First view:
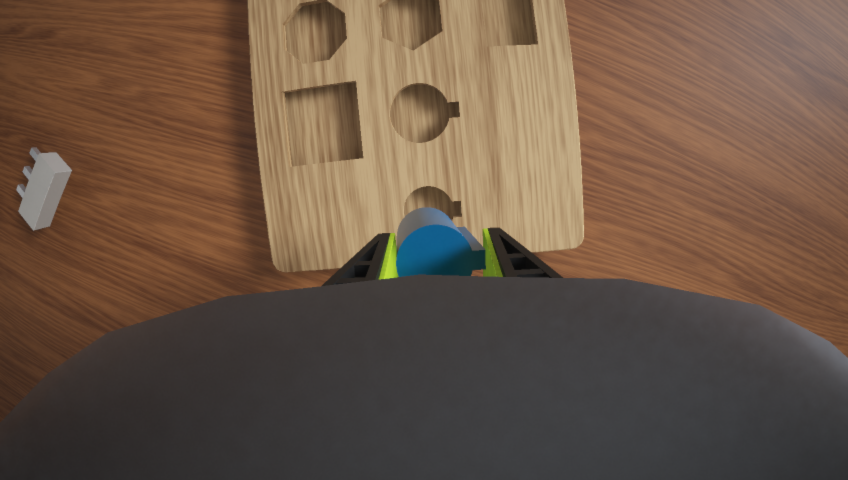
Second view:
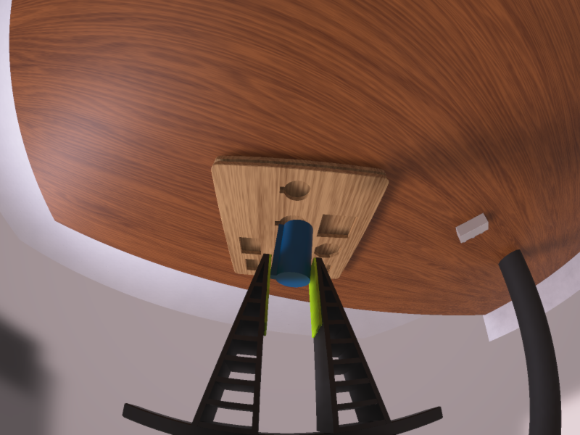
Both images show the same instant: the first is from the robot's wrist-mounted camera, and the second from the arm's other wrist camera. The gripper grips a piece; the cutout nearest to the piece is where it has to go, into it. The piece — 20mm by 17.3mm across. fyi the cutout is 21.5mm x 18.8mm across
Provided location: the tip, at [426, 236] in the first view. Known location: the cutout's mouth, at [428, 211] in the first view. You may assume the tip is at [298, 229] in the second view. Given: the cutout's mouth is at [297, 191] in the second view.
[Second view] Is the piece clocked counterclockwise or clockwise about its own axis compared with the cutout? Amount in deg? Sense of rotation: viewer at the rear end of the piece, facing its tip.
Clockwise, 2 degrees
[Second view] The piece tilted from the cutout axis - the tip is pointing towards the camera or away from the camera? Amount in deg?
0 degrees
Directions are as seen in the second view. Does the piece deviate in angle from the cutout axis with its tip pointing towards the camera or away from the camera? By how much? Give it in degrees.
0 degrees
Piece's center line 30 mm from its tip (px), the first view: [434, 260]
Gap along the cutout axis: 36 mm
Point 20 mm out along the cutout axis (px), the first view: [427, 219]
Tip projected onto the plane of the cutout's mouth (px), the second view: [297, 188]
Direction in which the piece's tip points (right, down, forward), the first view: [-0.05, -0.18, 0.98]
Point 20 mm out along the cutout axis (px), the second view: [297, 212]
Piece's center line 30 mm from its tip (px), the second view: [293, 276]
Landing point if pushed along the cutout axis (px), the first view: [428, 218]
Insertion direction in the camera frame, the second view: [0.02, -0.75, 0.66]
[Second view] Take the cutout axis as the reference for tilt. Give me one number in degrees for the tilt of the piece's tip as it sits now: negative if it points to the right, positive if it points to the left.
-5°
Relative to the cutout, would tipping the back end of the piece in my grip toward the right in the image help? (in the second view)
Yes
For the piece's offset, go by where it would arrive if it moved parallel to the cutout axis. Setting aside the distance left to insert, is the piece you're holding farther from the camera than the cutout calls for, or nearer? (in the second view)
Nearer
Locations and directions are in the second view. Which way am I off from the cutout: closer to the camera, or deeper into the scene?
Closer to the camera.
